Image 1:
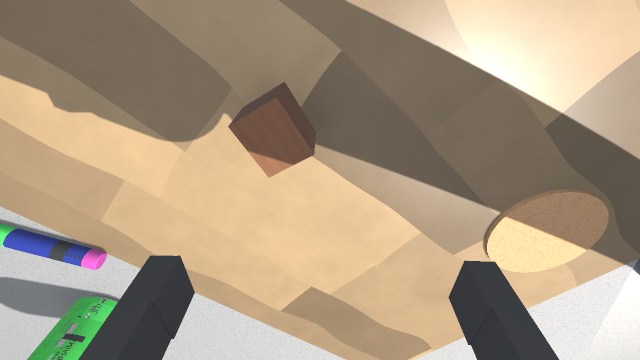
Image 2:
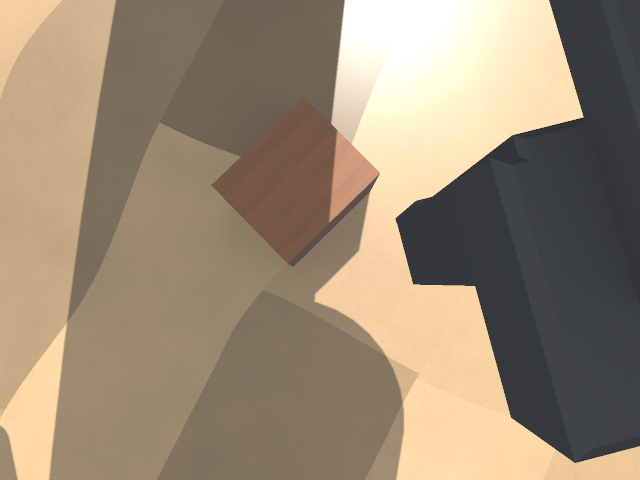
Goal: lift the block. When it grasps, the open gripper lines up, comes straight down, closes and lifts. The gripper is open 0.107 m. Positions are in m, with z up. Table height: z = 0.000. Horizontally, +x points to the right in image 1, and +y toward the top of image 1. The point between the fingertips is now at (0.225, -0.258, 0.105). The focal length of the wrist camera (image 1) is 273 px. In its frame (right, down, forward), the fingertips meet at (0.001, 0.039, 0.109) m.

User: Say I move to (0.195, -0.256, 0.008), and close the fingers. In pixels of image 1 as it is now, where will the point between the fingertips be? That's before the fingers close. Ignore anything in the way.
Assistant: (279, 156)

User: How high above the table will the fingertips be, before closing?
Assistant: 0.008 m

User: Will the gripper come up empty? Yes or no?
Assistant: Yes

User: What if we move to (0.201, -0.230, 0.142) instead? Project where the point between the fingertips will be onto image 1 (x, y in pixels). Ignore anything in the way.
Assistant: (213, 332)

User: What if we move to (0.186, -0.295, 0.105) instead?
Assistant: (239, 326)

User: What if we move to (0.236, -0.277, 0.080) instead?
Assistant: (342, 260)
